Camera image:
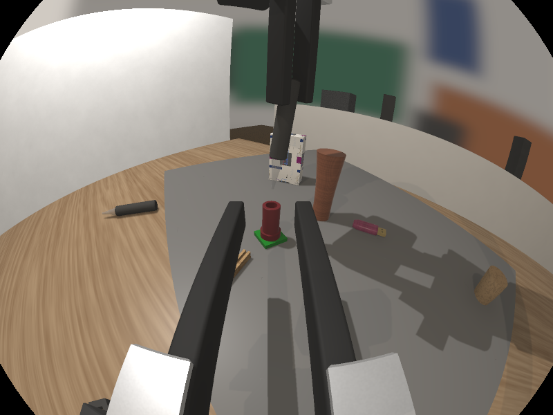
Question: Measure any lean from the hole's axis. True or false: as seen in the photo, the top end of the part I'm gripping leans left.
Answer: False
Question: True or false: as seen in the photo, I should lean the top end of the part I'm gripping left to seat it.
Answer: True
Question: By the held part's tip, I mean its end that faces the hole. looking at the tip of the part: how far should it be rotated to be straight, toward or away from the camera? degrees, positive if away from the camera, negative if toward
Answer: +5.2°
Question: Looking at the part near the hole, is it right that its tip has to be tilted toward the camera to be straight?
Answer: No
